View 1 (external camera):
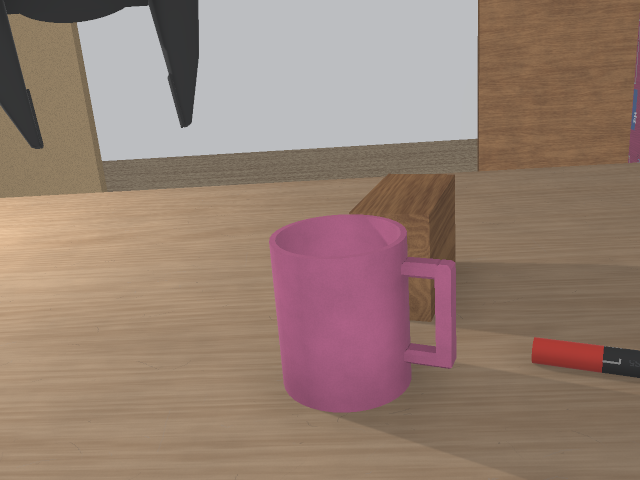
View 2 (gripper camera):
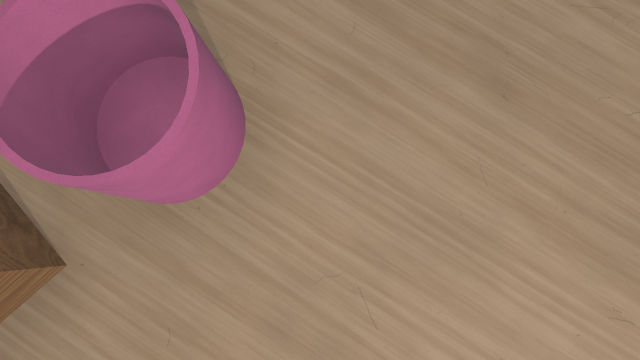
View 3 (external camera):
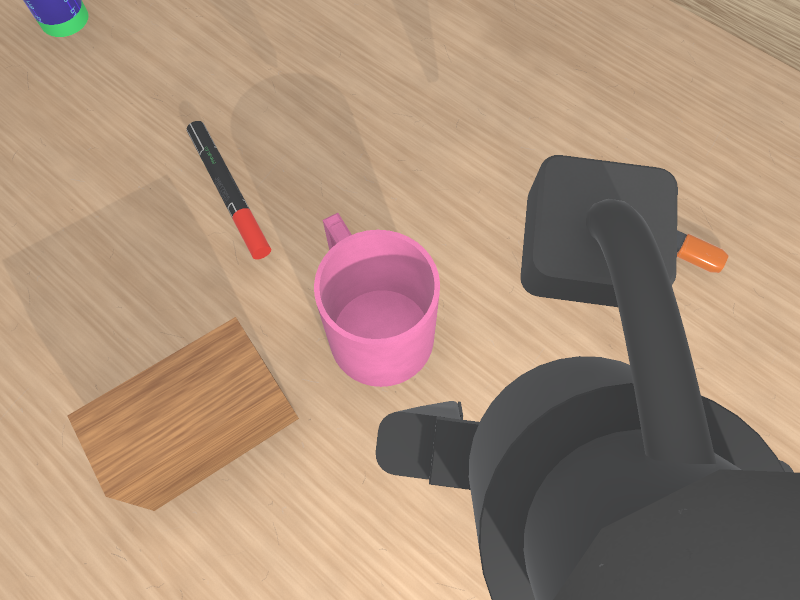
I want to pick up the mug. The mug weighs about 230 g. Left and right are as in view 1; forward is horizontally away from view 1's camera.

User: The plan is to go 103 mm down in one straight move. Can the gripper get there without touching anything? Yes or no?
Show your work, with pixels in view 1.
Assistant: Path of the gripper's tip: [116, 136] to [143, 293]
Height above the table: 156 mm to 53 mm
Nothing is in the way.
Answer: Yes
